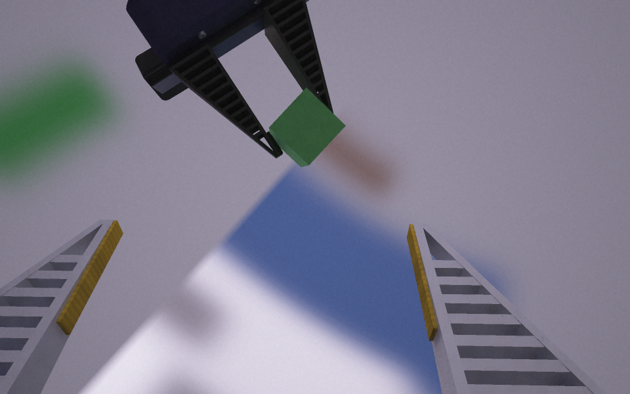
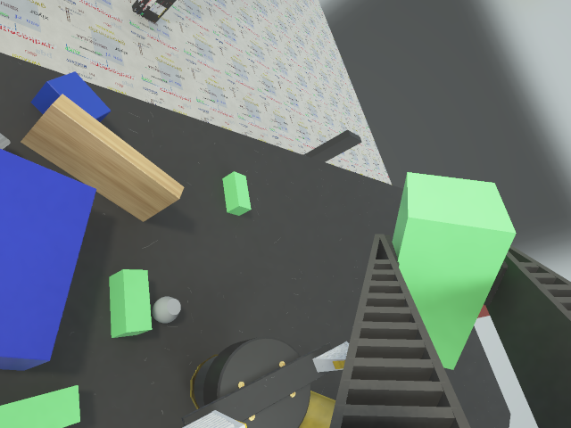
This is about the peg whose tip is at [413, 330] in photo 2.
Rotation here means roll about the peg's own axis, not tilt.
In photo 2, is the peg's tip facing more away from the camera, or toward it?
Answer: Away
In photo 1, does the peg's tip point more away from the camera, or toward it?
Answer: Toward
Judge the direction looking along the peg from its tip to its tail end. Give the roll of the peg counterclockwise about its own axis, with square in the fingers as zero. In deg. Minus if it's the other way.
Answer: 13.5
